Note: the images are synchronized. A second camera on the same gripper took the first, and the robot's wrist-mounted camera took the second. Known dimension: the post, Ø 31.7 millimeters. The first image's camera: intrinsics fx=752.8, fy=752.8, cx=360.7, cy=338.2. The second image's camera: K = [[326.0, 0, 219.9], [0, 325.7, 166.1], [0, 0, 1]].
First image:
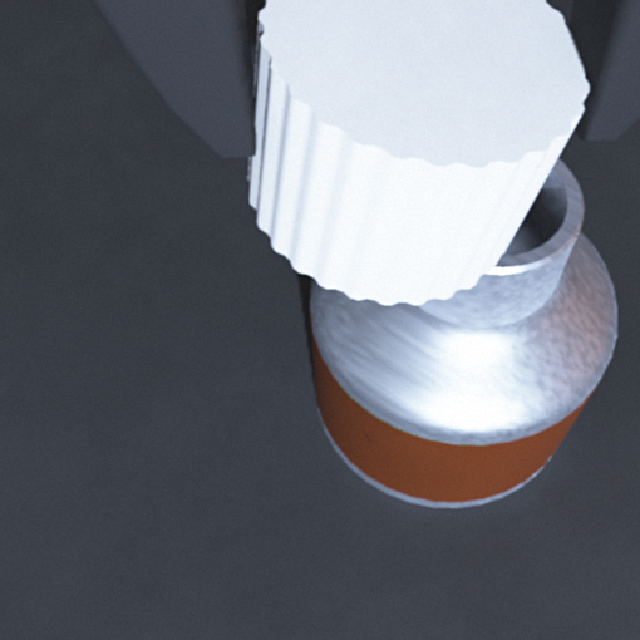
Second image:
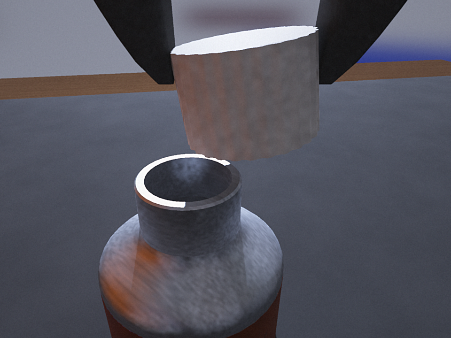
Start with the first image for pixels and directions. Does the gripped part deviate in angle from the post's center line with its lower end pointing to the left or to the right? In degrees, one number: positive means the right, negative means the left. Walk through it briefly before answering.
Lower end at (383,191)
20 mm back along its center line: (415,84)
If it were straight, that would be at (391,81)
The difference has a component of 24.2 px to the right
At about 8.11 px/mm, that's 24.2 / 8.11 = 3.0 mm
Its rear end leans asin(3.0 / 20) = 9° that way, so its lower end points to the left
Answer: -9
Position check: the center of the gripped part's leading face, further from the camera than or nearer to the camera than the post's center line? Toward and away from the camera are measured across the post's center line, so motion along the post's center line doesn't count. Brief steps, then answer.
The first image: lower end at (383,191), post at (489,193)
The second image: lower end at (251,131), post at (188,176)
Let g be the gap along the axis, d the offset away from the first image's camera, and s the offset to the right in the first image
s ≈ -16.2 mm
In the first image it looks -3.0 mm out along the axis: 0.68 g + 0.73 d + 0.07 s = -3.0
In the second image it looks 12.6 mm out along the axis: 0.86 g - 0.47 d + 0.19 s = 12.6
Solving: g = 11.2 mm, d = -12.9 mm
Answer: nearer
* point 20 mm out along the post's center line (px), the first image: (512,98)
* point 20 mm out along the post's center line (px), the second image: (184,112)
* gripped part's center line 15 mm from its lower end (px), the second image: (246,81)
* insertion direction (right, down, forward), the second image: [0.00, 0.88, 0.48]
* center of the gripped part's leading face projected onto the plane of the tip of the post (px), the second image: (250,163)
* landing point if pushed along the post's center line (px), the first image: (379,239)
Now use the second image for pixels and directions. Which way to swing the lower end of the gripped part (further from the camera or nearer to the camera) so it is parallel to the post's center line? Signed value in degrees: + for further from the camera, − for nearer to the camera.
1
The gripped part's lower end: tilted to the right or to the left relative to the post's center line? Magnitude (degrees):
right, 9°
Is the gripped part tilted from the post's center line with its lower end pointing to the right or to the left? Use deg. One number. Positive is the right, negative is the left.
9
